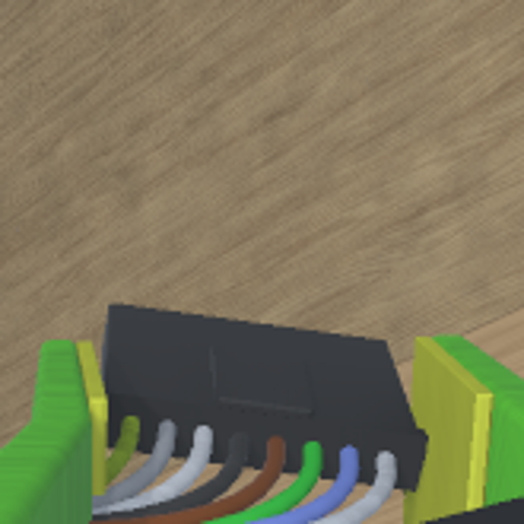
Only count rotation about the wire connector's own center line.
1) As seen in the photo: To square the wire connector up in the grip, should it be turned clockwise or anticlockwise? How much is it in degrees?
anticlockwise, 7.2°

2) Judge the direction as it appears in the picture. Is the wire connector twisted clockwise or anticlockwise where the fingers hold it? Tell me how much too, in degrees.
clockwise, 7.2°

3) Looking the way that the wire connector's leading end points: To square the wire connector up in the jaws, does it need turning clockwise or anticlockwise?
anticlockwise

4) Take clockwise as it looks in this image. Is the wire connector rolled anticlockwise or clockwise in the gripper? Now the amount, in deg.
clockwise, 7.2°
